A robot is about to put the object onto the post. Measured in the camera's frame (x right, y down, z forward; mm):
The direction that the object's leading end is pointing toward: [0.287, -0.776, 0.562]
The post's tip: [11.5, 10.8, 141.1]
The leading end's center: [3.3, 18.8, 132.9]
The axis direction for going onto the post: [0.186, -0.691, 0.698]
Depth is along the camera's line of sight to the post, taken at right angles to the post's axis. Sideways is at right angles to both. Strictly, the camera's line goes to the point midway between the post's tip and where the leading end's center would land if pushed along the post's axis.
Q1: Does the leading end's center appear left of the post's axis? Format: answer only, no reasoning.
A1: yes
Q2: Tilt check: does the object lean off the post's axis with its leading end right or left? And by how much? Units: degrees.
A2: right, 5.3°
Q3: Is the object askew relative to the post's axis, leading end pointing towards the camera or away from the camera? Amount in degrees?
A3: towards, 9.5°
